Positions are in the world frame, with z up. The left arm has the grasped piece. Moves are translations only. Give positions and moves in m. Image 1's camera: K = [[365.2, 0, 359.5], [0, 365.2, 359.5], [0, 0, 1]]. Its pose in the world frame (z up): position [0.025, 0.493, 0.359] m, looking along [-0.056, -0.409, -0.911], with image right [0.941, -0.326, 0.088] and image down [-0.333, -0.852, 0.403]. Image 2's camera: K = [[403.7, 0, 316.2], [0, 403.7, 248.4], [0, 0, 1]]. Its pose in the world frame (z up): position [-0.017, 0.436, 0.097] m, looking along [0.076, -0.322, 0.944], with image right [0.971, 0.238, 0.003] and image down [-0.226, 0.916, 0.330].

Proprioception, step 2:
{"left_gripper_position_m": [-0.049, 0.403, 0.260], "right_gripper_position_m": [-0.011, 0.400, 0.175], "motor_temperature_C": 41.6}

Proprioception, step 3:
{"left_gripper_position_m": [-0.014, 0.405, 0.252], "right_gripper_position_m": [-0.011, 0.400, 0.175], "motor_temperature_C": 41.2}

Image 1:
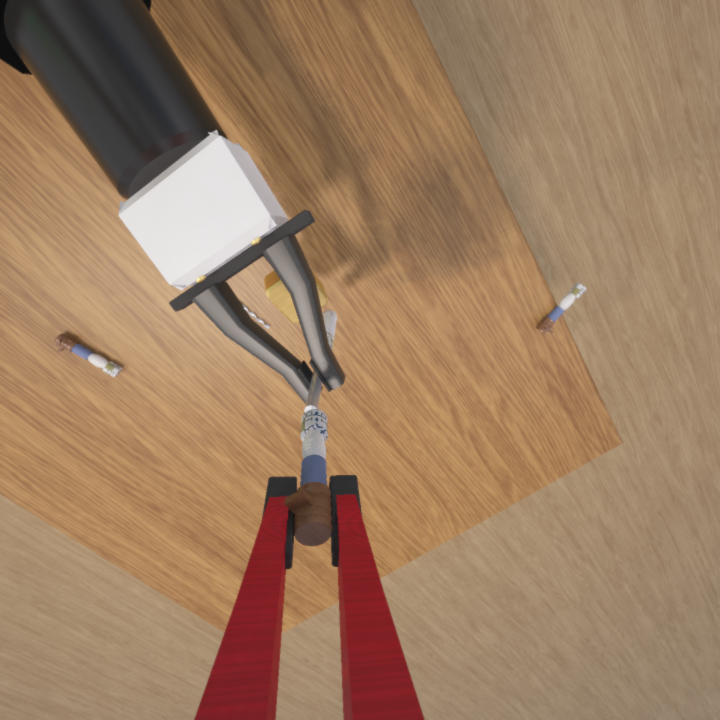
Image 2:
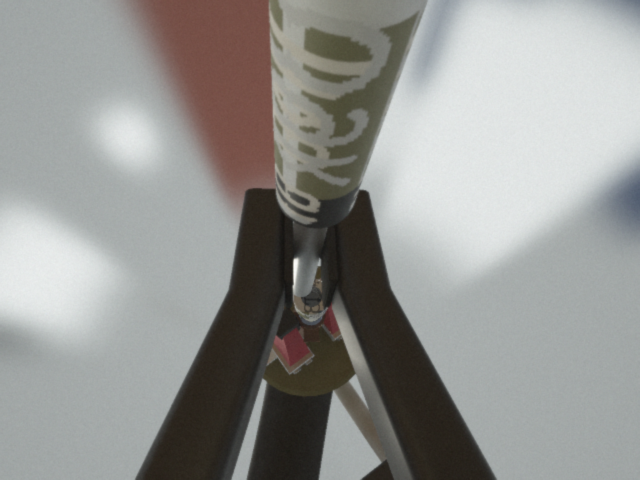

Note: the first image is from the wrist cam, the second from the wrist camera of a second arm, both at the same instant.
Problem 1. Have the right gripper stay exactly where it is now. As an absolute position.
[-0.011, 0.400, 0.175]
